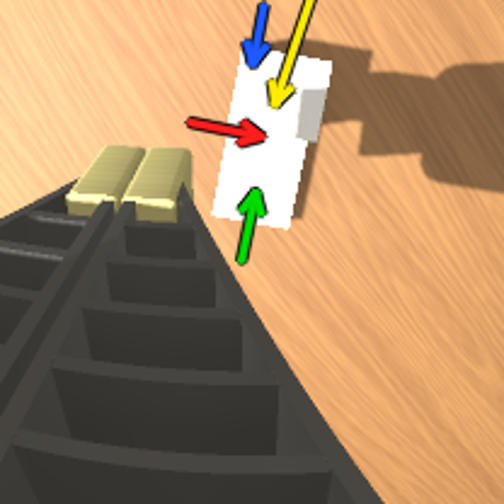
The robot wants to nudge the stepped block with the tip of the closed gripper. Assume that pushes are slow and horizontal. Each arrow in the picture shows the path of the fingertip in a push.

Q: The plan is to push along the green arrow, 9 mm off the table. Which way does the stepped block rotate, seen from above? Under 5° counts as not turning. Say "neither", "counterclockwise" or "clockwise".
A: neither
